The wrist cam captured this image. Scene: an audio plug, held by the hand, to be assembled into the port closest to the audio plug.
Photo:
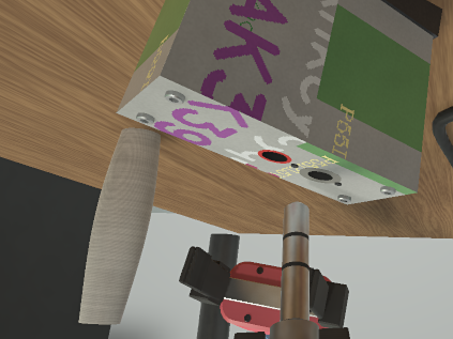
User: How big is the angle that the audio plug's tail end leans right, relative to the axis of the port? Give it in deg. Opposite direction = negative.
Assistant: 10.1
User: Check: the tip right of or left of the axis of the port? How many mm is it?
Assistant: Left, 4.4 mm
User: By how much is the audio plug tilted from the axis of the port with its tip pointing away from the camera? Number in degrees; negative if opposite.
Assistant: 19.4
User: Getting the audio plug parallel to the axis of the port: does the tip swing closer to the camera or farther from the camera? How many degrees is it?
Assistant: Closer, 19.4°
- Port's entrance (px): (320, 175)
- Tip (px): (296, 206)
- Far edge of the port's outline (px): (319, 179)
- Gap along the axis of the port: 9.5 mm
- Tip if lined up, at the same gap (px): (313, 210)
